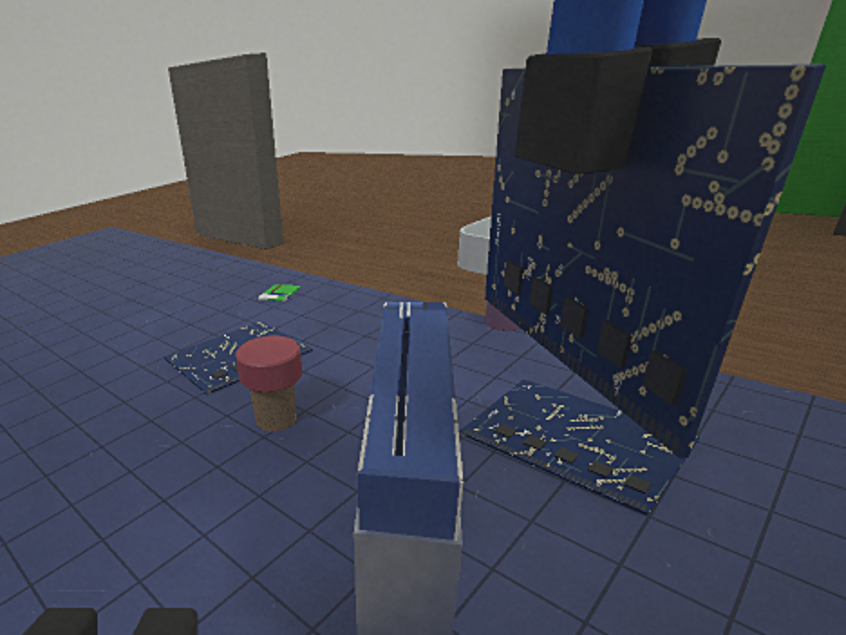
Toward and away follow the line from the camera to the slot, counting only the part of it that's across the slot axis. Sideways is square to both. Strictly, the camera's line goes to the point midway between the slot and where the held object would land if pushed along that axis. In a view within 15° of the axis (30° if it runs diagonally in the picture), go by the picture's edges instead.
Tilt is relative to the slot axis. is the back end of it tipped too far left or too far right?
left

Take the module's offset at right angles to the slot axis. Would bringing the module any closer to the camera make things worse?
Yes

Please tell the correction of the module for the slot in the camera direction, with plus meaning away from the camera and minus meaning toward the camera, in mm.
+6.9 mm

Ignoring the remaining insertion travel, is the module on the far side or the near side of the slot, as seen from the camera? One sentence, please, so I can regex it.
It is on the near side.

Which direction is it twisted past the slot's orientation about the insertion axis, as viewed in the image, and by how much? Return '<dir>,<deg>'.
counterclockwise,20

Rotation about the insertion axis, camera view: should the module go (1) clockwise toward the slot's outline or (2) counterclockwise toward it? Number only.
1

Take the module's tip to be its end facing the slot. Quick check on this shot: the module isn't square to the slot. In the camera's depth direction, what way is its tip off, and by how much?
Away from the camera, 2°

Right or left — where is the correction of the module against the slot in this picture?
Left

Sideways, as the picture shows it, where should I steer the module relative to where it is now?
Further left

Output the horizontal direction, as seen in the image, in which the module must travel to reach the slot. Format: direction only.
left
